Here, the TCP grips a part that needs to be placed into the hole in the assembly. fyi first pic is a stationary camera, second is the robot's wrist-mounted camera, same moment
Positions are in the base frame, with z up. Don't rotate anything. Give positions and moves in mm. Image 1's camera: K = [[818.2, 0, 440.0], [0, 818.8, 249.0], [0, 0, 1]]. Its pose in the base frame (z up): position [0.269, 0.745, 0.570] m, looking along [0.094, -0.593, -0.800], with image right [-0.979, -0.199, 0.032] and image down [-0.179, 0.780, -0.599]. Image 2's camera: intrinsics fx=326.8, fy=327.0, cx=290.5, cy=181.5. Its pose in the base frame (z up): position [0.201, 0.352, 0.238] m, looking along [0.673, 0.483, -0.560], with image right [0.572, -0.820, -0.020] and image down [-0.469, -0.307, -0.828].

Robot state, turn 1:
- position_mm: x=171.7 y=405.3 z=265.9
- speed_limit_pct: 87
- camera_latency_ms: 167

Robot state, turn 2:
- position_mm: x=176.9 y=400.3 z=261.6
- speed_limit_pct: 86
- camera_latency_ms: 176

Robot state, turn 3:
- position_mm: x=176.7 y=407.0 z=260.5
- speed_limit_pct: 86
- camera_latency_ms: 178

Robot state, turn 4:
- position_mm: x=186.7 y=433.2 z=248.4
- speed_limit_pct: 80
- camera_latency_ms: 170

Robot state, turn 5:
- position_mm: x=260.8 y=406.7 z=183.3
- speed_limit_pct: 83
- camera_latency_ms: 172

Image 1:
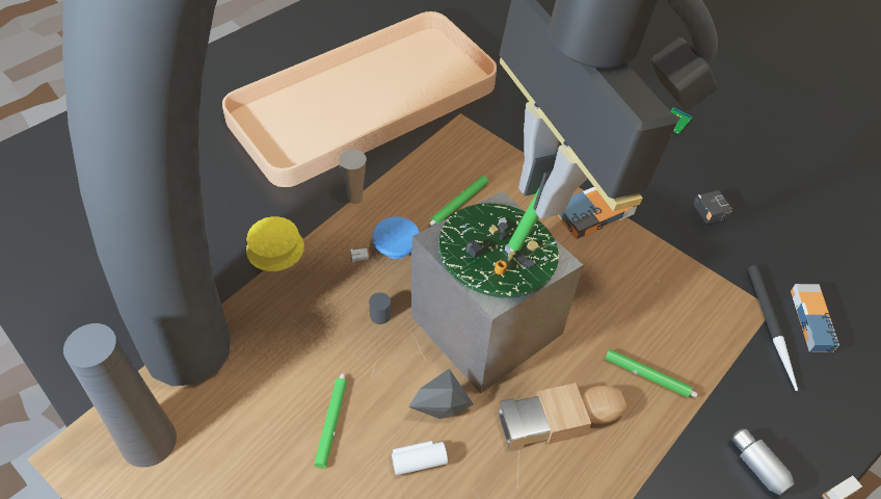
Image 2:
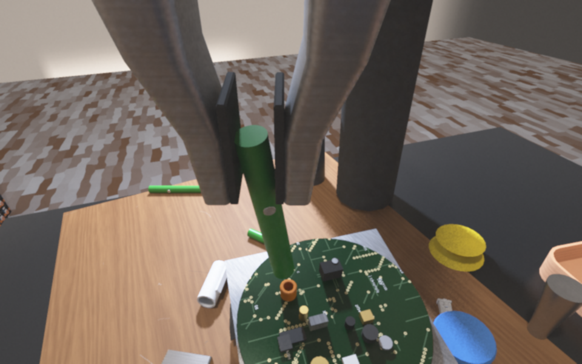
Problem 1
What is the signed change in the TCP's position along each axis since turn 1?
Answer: x=89.1 y=1.4 z=-82.6

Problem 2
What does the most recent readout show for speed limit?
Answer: 83%

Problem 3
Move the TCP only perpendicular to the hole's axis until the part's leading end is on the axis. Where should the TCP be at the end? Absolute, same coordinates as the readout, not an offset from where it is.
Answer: x=265.0 y=407.7 z=183.8
